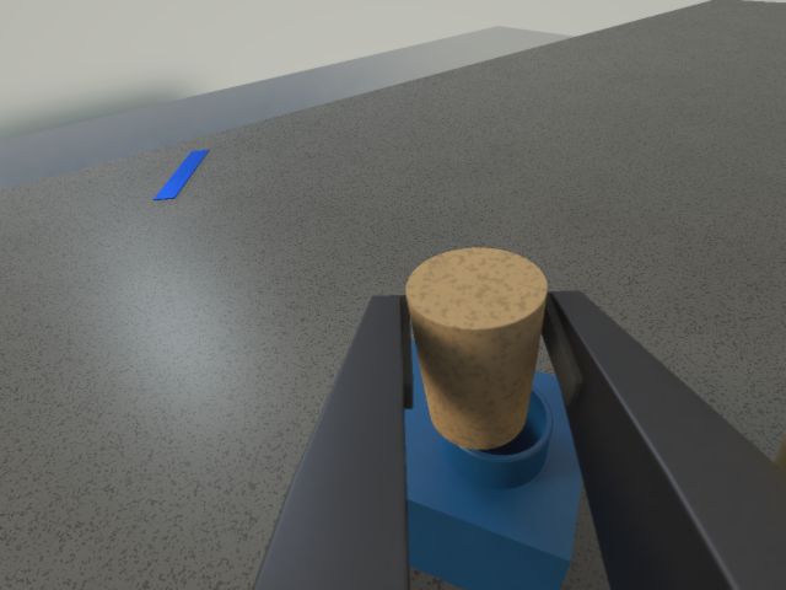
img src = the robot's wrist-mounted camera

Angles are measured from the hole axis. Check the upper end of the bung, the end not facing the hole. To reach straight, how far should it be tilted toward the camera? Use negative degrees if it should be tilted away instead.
2°

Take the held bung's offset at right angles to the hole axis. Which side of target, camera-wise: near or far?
Near.

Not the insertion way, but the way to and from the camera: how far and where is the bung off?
6.4 mm too close to the camera

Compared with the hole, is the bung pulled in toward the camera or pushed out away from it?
Pulled in

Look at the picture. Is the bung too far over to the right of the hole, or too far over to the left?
left

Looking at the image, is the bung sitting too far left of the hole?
Yes

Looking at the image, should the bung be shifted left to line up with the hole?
No

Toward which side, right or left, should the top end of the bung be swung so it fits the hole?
right
